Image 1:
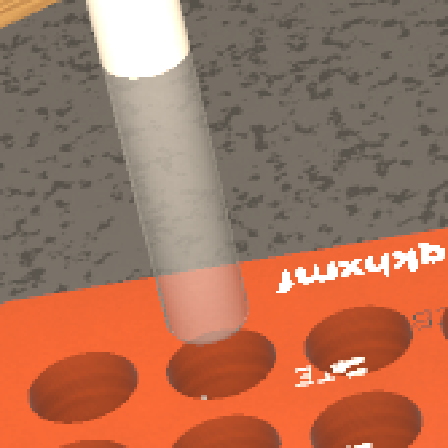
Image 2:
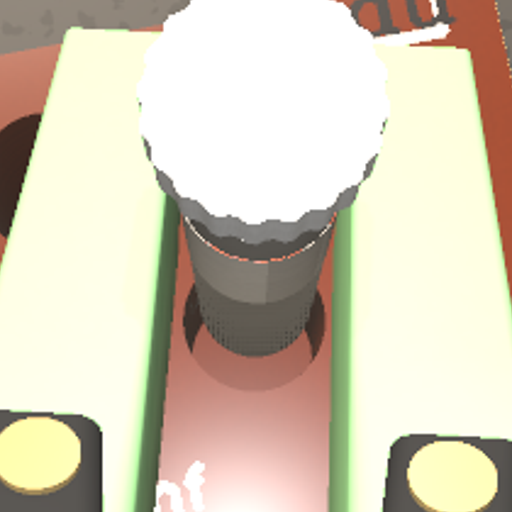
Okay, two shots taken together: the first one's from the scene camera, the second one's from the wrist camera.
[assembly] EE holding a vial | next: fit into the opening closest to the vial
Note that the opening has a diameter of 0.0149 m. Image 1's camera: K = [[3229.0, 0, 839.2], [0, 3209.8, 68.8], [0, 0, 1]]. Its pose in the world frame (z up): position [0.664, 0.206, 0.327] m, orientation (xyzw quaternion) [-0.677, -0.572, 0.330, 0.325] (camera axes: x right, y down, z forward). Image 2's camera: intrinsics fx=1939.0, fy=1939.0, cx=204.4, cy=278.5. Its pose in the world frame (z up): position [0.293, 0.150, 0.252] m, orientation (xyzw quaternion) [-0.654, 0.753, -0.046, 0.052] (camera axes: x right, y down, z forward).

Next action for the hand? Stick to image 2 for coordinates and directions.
It's lined up and straight, so guide it straight in.
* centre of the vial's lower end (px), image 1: [208, 320]
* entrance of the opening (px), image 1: [221, 363]
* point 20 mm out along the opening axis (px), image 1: [193, 248]
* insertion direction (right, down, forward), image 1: [0.07, 0.82, 0.57]
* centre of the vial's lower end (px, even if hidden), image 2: [255, 303]
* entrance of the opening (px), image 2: [254, 320]
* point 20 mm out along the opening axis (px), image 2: [255, 295]
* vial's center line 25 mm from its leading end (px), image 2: [256, 267]
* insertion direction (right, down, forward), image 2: [0.02, 0.14, 0.99]
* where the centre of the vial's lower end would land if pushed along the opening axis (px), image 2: [254, 312]
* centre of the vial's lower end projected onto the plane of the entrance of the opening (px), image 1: [220, 367]
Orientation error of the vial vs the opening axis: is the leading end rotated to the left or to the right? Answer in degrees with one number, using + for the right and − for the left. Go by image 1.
0
